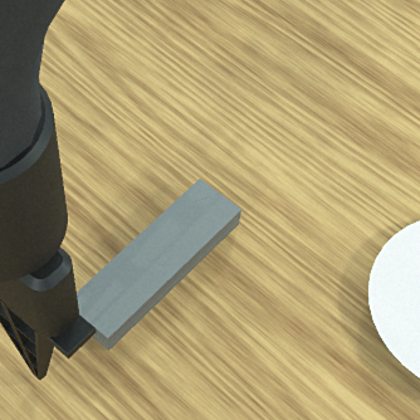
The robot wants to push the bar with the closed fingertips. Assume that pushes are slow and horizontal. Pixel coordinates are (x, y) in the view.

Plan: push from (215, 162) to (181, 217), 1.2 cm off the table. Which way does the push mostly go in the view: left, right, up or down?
down

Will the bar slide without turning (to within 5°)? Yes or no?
Yes
